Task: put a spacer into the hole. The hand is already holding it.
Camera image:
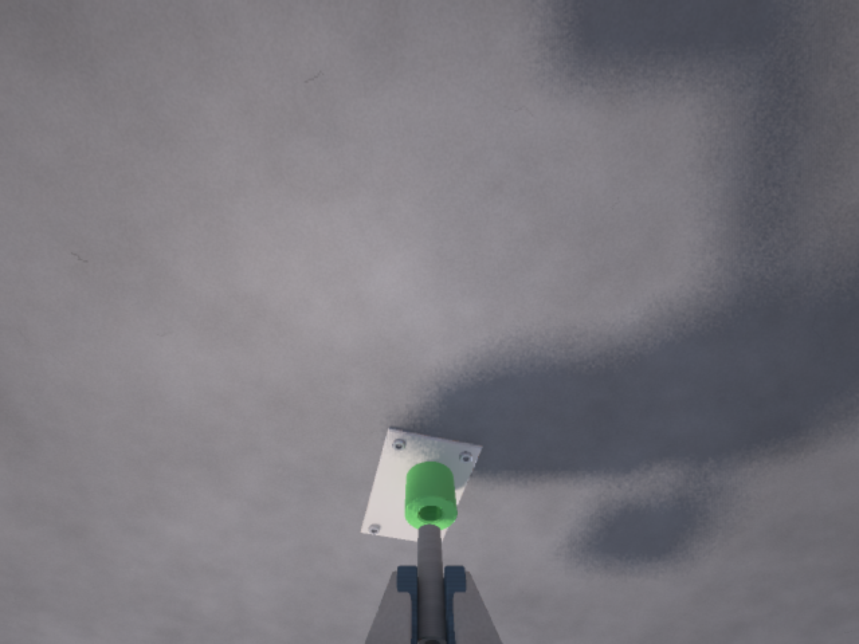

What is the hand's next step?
Tilt the spacer's rear end 4 degrees nearer to the camera, pivoting on its tip. Move the spacer 1 mm to the right and 4 mm further from the camera. Then slide it straight in.
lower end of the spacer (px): (429, 531)
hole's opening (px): (430, 514)
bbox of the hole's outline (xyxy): [419, 506, 442, 522]
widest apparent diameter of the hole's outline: 24 px
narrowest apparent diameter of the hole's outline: 16 px
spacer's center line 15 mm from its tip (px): (430, 582)
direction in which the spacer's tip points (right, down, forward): [0.00, -0.46, 0.89]
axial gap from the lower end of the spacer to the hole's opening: 9 mm
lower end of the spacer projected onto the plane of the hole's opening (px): (428, 507)
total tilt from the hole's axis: 4 degrees
